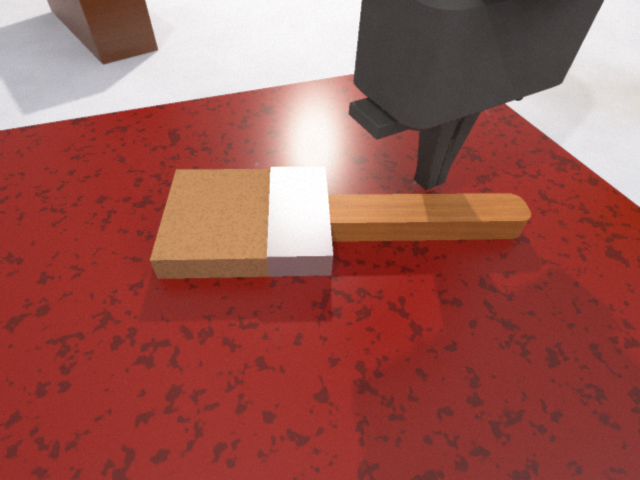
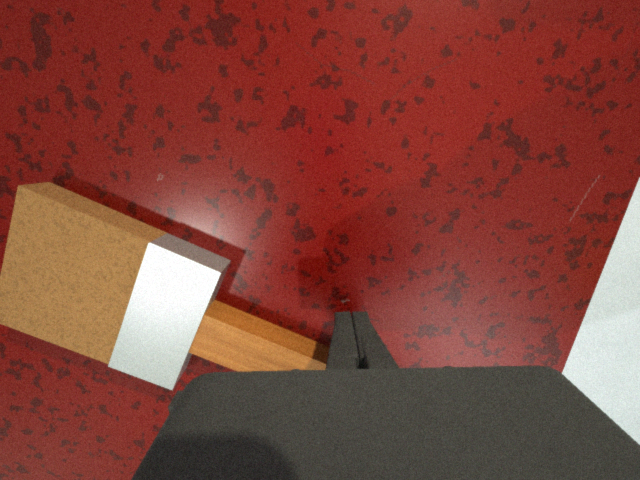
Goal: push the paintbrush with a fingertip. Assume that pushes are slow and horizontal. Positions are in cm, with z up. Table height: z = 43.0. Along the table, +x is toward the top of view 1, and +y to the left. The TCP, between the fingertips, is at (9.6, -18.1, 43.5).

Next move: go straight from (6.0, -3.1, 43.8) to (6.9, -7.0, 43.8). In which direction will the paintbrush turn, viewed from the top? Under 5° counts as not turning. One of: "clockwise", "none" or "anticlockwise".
none
